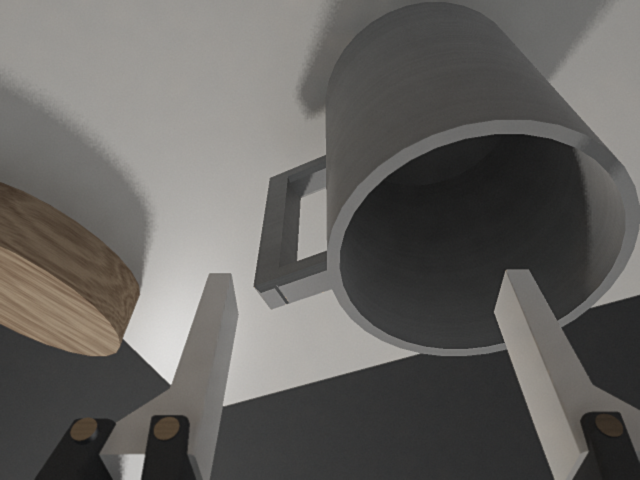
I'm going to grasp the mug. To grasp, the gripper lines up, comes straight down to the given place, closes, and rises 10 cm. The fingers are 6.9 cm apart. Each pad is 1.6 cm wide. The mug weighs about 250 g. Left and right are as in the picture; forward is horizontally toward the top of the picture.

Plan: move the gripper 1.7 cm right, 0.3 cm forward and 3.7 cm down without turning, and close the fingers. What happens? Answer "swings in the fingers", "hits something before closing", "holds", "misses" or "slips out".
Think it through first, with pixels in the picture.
Open fingertips: (303, 204) and (523, 200)
Their height above the table: 7.3 cm
Way in: clear.
The fingers overlap it by 2.7 cm from their tips.
Width at the pads: 0.4 cm
Once gripped, the pads press on it head-on.
Weight: about 250 g
Center of mass: (424, 161), 3.4 cm horizontally from the middle of where it's gripped
The pads can hold that.
Answer: holds

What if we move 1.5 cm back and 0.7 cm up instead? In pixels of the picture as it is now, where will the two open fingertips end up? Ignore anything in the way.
(237, 352) and (494, 350)

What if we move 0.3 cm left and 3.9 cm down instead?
(241, 210) and (457, 207)
